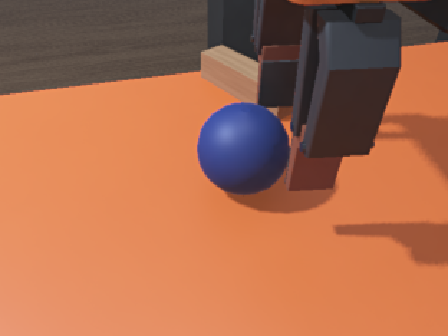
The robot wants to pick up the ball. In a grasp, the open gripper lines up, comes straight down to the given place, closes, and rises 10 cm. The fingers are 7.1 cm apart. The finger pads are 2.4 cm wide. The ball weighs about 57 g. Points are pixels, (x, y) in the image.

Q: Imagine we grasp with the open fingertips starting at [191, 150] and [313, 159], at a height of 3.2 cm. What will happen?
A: It's held firmly, and lifts cleanly.
